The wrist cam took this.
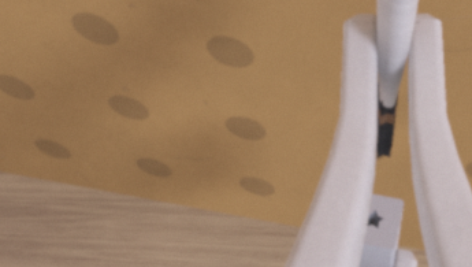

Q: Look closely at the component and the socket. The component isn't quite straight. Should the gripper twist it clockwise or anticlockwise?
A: clockwise
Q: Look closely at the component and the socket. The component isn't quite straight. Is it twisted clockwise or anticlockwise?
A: anticlockwise
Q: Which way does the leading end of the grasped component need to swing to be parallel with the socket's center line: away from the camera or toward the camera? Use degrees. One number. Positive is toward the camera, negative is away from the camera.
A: -9
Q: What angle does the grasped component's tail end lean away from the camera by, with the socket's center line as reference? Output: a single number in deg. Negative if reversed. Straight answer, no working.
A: 9
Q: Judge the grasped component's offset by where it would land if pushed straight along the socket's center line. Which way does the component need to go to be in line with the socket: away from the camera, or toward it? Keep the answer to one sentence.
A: It needs to go toward the camera.
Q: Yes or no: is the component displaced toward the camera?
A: No
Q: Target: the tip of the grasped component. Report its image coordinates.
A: (382, 150)
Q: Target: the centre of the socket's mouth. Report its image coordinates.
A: (373, 219)
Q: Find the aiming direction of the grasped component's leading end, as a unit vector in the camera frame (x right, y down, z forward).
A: [-0.07, 0.72, 0.69]
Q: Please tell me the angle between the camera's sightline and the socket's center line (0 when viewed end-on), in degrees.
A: 24
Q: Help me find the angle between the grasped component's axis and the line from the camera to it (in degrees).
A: 38
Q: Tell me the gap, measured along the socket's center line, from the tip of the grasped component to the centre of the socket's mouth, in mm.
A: 27
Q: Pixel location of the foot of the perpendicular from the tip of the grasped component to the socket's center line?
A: (378, 154)
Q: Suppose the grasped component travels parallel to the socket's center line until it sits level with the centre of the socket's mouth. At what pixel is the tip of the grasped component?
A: (377, 216)
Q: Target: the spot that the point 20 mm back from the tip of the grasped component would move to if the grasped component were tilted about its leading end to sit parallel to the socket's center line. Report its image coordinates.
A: (387, 85)
